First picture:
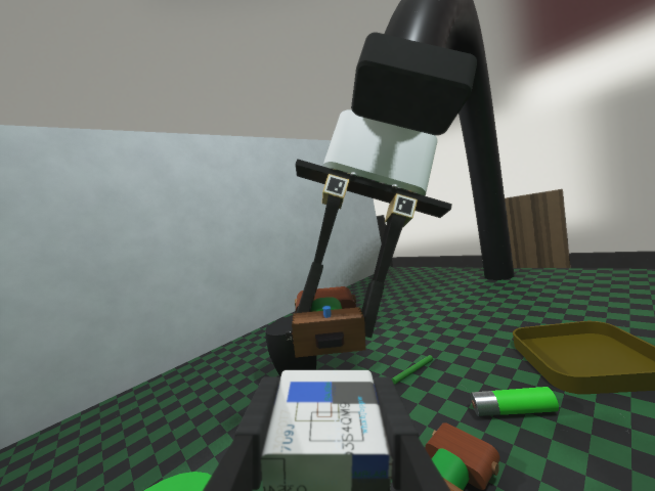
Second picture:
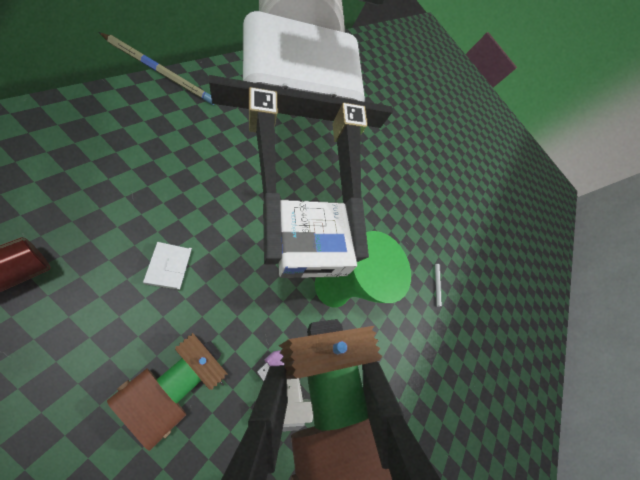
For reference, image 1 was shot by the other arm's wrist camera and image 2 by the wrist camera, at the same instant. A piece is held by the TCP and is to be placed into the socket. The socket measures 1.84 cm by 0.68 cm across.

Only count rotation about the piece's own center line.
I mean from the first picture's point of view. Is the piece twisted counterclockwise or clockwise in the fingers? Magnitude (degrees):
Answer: 20° counterclockwise
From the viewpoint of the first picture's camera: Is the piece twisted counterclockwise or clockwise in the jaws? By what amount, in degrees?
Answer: 20° counterclockwise
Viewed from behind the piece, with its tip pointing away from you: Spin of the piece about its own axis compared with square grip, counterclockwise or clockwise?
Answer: clockwise
